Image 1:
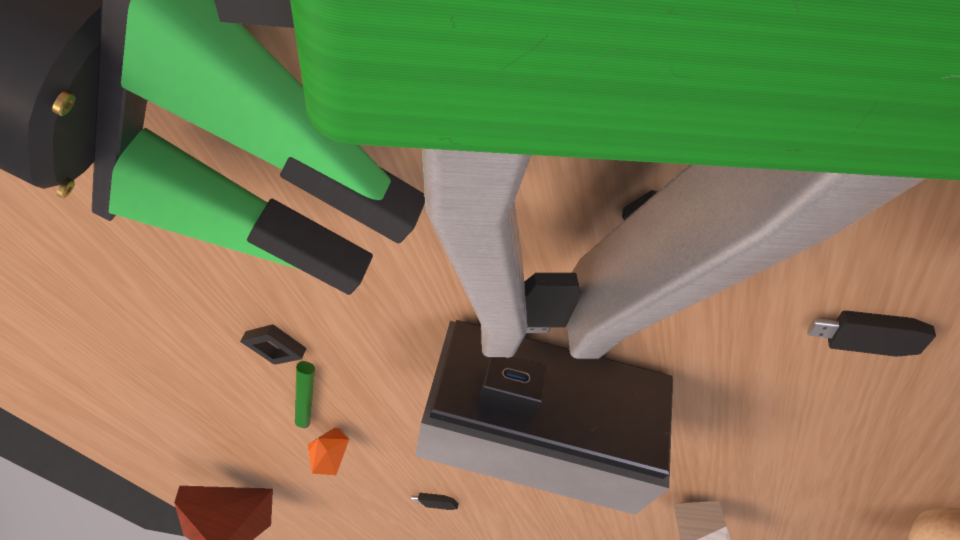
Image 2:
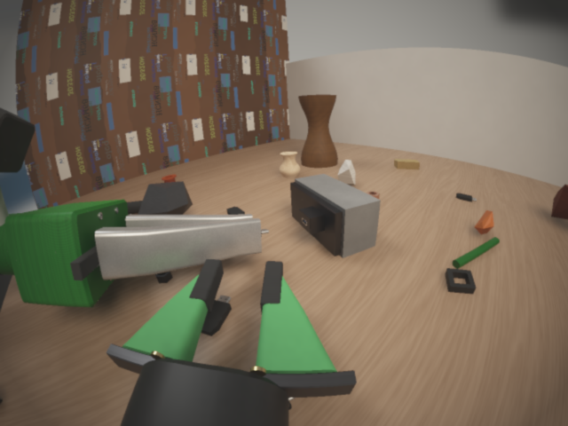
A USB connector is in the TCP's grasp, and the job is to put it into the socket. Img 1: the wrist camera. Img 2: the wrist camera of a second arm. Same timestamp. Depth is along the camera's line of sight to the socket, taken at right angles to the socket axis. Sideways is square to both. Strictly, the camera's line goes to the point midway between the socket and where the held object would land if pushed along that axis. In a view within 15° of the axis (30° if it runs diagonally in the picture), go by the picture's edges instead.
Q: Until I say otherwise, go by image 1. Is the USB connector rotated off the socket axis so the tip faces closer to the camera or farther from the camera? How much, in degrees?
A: Farther, 7 deg
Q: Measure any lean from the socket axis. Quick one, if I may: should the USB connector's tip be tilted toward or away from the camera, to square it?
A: Toward
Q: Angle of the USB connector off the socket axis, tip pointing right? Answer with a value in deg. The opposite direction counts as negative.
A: 0
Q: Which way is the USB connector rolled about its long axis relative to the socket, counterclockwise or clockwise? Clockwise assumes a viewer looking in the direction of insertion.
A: Counterclockwise
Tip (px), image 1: (536, 329)
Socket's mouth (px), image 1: (516, 375)
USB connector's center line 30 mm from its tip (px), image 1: (554, 283)
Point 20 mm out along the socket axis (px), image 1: (527, 347)
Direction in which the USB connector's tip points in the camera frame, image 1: [-0.08, 0.49, 0.87]
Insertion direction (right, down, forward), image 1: [-0.13, 0.57, 0.81]
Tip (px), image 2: (267, 230)
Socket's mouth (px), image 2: (304, 221)
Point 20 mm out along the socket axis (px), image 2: (281, 227)
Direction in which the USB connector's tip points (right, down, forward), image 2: [0.90, -0.11, 0.41]
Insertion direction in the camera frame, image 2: [0.92, -0.20, 0.35]
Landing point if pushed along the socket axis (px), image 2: (304, 221)
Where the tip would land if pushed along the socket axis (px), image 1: (517, 375)
